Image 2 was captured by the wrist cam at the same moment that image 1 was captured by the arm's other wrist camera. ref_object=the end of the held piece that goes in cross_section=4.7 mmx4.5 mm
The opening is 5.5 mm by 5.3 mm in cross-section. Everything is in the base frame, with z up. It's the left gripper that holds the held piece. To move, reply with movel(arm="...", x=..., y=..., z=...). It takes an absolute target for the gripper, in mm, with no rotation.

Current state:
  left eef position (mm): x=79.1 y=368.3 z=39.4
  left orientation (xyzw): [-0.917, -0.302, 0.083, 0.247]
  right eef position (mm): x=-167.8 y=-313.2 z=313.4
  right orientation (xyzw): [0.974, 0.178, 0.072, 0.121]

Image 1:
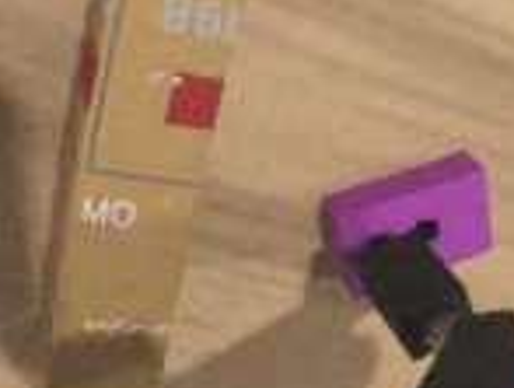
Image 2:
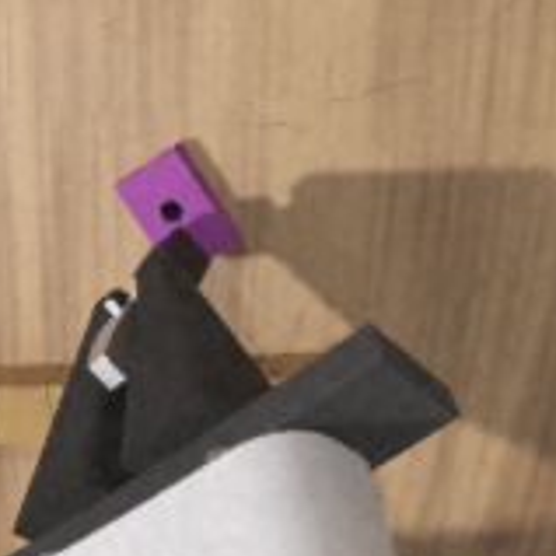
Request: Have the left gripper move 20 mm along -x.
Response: movel(arm="left", x=59.1, y=368.3, z=39.4)
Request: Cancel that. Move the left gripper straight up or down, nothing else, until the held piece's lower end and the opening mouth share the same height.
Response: movel(arm="left", x=79.1, y=368.3, z=39.3)
